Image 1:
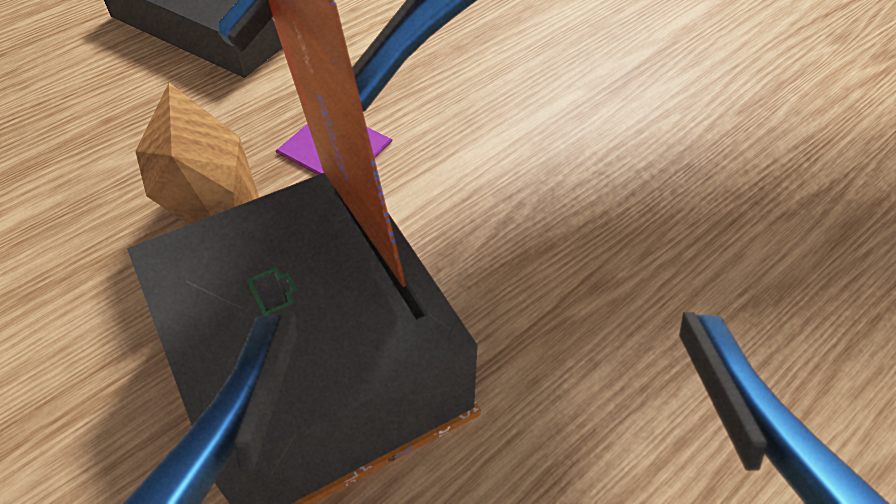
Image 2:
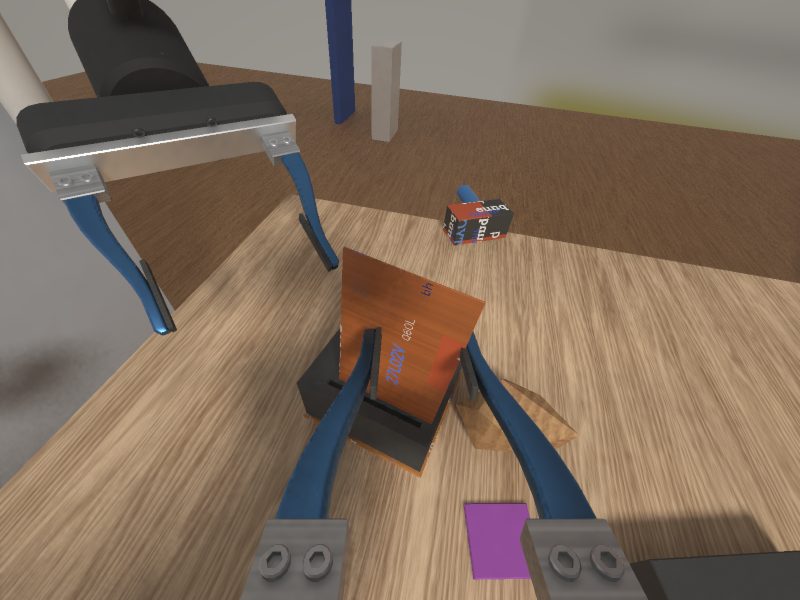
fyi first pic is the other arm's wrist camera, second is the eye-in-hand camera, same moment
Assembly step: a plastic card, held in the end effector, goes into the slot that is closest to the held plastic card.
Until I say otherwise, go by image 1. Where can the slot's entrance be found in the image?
(375,246)
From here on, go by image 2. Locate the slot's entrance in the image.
(373,402)
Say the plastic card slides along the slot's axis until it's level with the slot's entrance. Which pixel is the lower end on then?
(383,404)
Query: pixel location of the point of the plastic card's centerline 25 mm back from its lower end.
(389,373)
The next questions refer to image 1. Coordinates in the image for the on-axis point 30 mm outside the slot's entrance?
(366,174)
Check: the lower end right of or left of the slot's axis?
left
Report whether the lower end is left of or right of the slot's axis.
left
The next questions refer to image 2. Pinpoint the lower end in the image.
(384,400)
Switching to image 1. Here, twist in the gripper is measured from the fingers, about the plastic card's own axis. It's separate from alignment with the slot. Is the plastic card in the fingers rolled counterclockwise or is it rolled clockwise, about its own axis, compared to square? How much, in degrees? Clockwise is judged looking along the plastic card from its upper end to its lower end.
24 degrees clockwise
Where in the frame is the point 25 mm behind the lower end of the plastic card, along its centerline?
(343,162)
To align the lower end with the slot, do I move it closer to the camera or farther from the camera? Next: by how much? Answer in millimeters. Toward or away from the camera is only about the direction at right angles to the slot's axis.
5 mm closer
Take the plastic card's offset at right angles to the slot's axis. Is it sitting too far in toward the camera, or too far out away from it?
Too far out away from it
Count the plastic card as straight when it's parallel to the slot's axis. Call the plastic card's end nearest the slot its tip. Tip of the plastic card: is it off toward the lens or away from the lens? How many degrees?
Toward the lens, 2°
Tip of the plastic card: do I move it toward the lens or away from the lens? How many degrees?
Away from the lens, 2°
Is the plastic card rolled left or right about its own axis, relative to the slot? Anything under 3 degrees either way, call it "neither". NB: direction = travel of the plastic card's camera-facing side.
neither
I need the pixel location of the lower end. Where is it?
(361,224)
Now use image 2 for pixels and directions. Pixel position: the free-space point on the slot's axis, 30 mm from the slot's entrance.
(373,372)
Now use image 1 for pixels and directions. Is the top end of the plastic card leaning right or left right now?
Left
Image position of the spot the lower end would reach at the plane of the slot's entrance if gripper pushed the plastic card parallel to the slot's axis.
(363,234)
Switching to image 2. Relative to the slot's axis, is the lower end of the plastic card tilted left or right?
left
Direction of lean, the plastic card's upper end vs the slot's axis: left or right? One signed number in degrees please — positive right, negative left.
+5
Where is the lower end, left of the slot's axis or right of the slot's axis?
right
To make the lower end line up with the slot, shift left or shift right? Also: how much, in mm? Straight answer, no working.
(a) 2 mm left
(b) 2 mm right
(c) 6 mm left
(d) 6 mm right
c
